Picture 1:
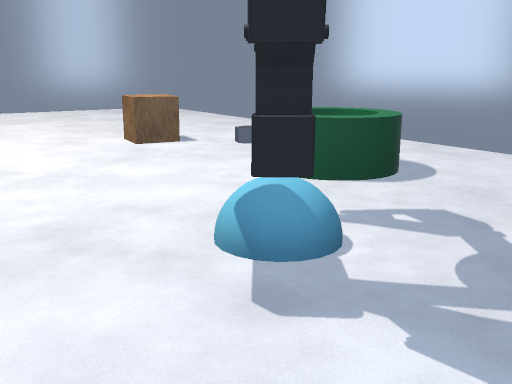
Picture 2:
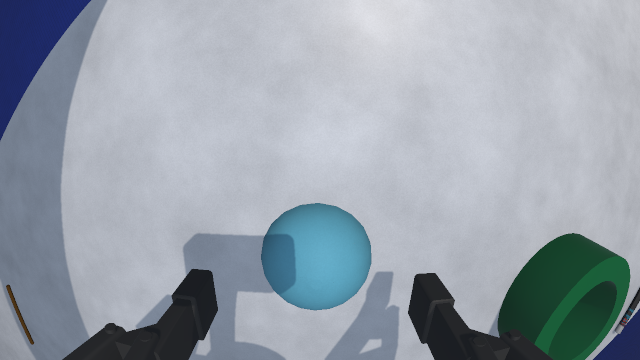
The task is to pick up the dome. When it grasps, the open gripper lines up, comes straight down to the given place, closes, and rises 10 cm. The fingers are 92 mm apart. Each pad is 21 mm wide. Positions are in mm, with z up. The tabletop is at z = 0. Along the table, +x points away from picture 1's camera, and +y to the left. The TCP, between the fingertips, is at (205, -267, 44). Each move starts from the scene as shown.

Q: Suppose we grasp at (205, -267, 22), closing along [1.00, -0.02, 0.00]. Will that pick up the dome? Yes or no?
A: No

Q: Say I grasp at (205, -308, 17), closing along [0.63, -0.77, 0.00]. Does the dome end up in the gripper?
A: No
